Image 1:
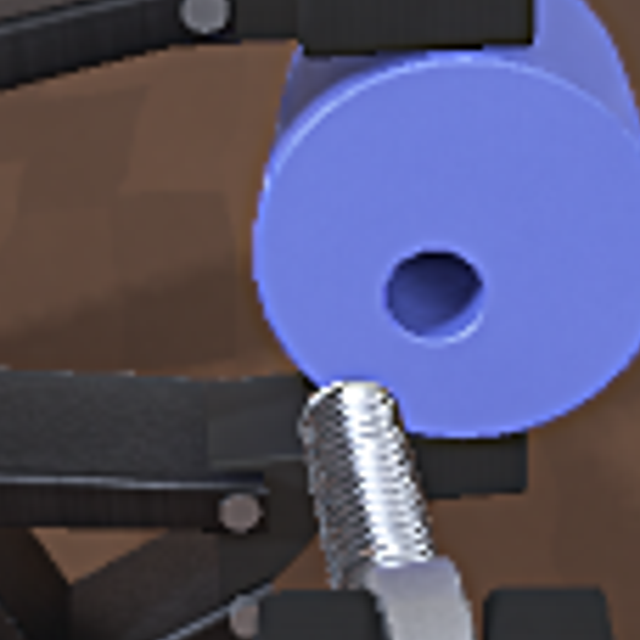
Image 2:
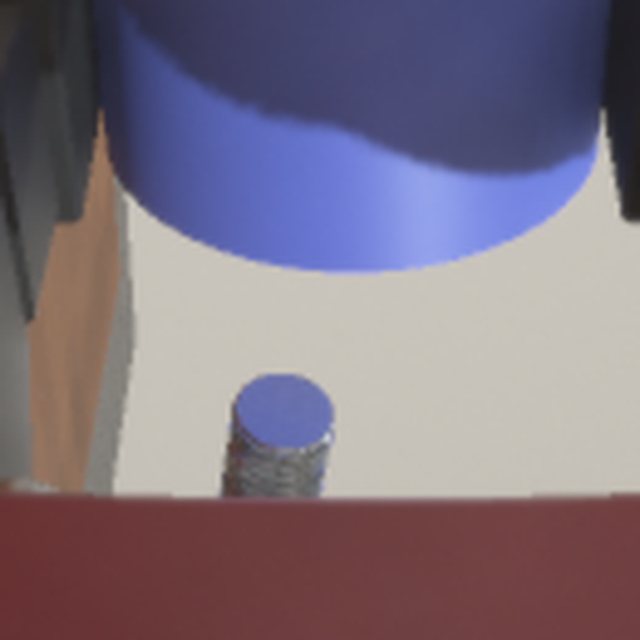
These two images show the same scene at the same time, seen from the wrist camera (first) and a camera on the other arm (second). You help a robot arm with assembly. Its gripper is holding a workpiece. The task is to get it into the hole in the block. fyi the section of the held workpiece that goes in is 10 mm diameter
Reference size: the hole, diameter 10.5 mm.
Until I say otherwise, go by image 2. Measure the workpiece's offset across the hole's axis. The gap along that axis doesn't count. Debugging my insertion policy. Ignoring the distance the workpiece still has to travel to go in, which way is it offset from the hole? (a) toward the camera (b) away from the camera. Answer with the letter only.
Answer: a

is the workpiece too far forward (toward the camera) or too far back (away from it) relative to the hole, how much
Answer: too far forward, 8 mm

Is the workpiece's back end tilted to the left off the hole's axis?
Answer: yes

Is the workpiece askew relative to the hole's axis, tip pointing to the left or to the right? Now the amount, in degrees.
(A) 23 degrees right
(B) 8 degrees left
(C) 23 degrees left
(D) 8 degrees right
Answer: D

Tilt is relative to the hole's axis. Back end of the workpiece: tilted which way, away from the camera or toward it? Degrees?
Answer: Away from the camera, 9°

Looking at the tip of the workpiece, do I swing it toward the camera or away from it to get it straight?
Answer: Away

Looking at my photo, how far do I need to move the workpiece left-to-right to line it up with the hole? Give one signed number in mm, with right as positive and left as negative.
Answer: +2 mm

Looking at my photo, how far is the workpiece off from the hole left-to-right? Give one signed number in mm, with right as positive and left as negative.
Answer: -2 mm
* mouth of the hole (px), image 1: [435, 297]
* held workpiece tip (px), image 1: [350, 418]
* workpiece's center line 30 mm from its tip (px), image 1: [397, 624]
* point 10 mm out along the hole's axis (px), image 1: [436, 337]
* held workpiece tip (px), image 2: [284, 410]
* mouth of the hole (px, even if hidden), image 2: [301, 146]
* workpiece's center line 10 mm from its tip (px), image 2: [273, 472]
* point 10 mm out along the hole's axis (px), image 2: [302, 236]
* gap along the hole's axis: 24 mm
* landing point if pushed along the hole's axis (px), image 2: [278, 199]
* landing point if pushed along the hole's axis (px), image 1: [357, 313]
